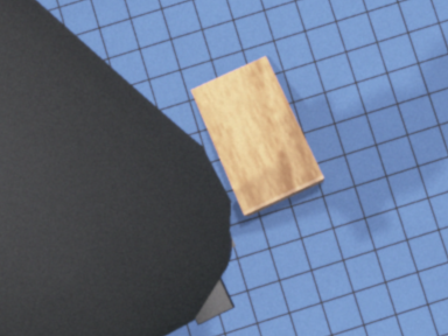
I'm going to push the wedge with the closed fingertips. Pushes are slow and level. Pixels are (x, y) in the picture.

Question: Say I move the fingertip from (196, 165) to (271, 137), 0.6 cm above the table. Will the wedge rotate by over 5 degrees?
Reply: Yes
